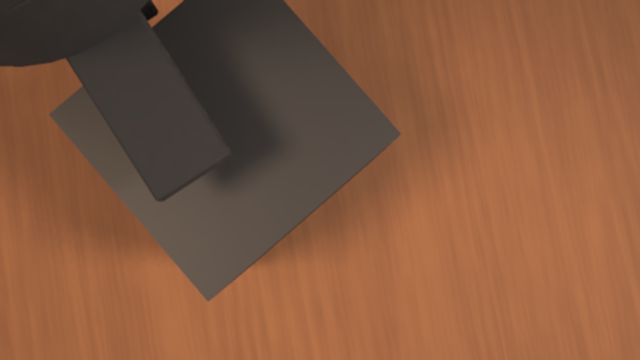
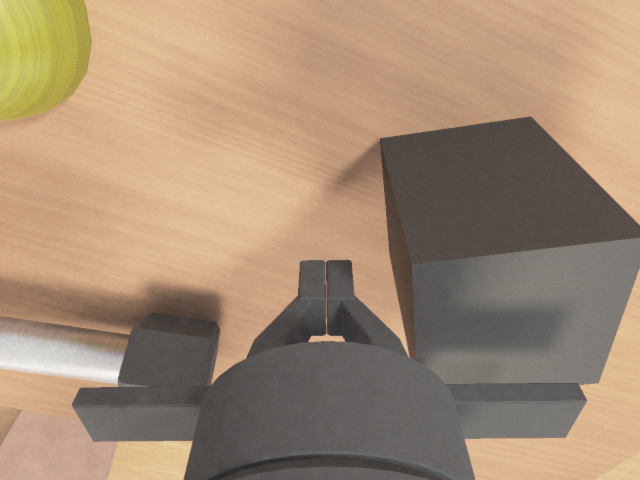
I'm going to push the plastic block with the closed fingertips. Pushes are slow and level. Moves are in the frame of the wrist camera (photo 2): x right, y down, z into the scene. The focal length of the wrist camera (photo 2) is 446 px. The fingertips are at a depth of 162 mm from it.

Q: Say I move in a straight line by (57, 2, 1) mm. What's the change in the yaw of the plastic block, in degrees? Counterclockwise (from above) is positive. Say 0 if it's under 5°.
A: 19

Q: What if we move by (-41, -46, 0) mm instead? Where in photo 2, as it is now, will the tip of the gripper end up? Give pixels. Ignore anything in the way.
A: (212, 150)

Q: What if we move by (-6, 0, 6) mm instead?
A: (310, 277)

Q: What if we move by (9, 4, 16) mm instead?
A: (347, 285)

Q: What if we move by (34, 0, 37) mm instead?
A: (401, 271)

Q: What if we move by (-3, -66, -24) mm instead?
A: (316, 70)

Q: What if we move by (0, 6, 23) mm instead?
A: (324, 289)
